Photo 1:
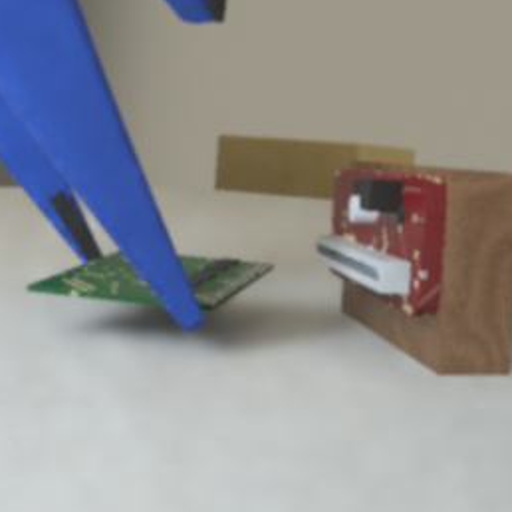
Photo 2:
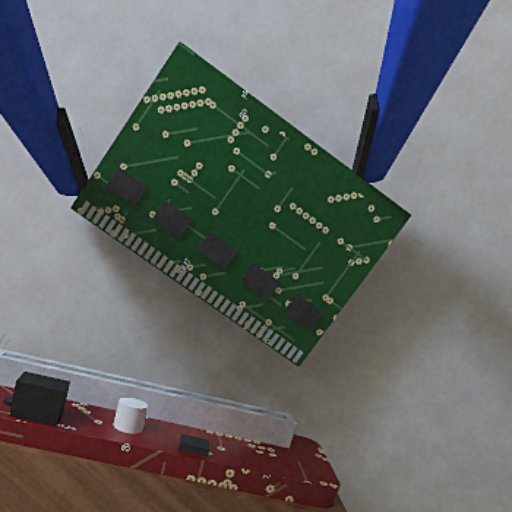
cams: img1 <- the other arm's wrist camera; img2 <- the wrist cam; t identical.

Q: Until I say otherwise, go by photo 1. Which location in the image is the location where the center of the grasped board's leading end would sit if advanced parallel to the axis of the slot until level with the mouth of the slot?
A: (338, 288)
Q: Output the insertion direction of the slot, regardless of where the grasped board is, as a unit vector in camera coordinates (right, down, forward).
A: [0.92, 0.05, 0.40]
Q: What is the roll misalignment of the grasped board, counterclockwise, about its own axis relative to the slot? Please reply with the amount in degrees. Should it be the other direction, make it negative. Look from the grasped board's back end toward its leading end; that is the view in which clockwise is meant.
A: -3
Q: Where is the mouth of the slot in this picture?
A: (344, 259)
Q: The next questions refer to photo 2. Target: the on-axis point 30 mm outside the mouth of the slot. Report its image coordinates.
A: (175, 273)
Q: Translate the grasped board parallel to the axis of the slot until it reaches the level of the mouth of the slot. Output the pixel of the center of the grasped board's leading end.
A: (165, 380)
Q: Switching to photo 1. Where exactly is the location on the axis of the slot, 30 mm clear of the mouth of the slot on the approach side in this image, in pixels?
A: (235, 254)
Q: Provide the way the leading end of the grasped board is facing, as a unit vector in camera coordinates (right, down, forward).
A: [1.00, 0.09, 0.04]
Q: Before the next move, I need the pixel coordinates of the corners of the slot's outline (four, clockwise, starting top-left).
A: (317, 242), (379, 270), (378, 282), (316, 252)
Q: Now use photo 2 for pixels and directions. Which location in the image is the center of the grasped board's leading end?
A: (187, 289)
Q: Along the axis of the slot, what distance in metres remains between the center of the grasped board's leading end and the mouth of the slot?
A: 0.0257 m
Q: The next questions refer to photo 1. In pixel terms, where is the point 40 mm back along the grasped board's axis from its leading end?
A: (110, 271)
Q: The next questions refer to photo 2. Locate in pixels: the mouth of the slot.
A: (148, 386)
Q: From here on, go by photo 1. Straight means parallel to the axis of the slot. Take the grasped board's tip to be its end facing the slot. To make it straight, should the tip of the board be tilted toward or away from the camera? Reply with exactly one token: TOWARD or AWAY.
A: AWAY
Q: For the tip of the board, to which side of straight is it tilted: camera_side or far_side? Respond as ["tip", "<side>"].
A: ["tip", "camera_side"]
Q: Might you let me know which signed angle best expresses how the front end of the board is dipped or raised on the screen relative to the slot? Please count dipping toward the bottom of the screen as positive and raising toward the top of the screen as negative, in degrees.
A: +3°
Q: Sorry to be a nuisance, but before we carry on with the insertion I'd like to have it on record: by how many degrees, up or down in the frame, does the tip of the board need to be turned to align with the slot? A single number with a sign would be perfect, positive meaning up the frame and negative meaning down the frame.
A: +3°
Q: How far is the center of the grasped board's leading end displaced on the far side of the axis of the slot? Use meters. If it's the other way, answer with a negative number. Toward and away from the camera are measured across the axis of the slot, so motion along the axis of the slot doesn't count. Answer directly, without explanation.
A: 0.0051
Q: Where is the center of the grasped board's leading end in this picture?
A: (247, 284)
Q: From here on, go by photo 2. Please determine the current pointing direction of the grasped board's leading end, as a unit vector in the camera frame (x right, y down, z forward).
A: [-0.58, 0.80, 0.14]
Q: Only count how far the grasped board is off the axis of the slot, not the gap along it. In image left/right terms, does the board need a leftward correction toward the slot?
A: Yes
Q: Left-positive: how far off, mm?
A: -4.0 mm
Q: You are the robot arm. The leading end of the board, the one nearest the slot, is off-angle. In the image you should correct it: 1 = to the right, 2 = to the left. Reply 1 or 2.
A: 1
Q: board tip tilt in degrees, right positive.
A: -21
